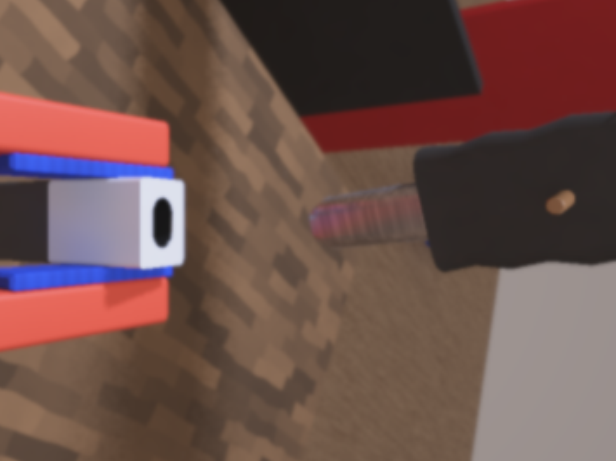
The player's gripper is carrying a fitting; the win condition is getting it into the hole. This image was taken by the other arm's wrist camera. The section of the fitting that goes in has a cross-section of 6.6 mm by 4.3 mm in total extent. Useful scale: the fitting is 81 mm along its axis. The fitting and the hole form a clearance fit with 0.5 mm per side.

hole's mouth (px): [162, 222]
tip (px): [317, 224]
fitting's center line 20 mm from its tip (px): [466, 205]
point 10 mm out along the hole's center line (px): [220, 223]
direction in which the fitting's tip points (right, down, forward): [-0.70, 0.10, 0.70]
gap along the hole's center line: 25.8 mm
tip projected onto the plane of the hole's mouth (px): [153, 222]
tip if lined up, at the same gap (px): [323, 224]
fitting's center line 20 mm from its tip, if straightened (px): [484, 226]
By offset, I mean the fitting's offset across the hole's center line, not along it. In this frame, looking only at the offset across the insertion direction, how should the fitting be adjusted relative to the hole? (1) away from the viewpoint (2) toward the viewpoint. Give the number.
1
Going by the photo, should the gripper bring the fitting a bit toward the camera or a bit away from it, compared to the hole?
A bit away from the camera, 2.3 mm.
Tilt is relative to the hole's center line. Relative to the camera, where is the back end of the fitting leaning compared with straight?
Toward the camera
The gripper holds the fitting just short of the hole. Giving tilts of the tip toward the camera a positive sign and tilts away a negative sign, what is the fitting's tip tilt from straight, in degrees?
-19°
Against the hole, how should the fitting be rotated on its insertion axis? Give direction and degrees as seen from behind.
Clockwise 13°
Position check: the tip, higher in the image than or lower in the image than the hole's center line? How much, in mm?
0.1 mm lower
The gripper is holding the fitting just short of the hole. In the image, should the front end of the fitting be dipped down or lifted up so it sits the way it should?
up
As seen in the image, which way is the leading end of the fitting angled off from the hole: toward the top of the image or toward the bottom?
bottom
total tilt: 20°
